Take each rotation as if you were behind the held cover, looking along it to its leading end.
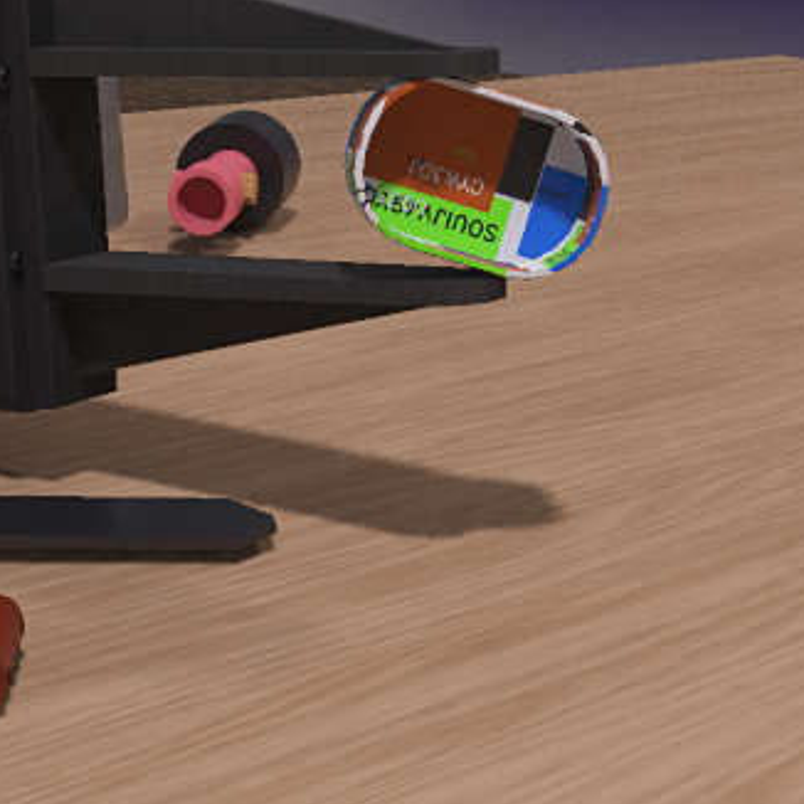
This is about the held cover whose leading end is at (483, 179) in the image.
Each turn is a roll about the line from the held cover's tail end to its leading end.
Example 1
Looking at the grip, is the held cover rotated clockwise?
no
